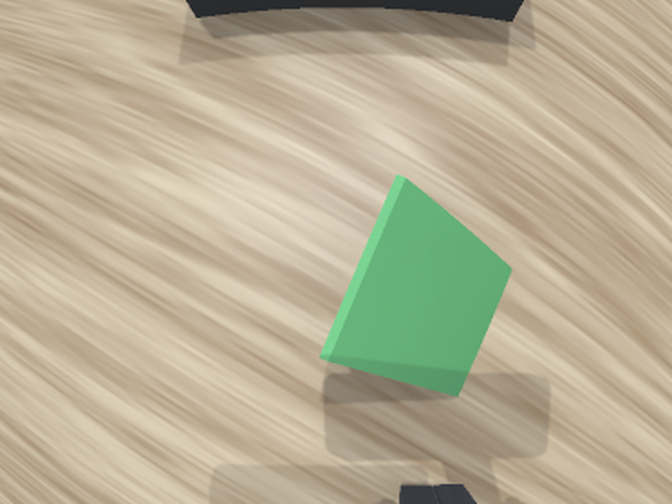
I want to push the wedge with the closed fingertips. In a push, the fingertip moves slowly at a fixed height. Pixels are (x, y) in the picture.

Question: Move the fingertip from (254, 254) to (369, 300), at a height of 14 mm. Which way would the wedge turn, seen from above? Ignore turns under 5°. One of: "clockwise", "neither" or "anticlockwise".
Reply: anticlockwise
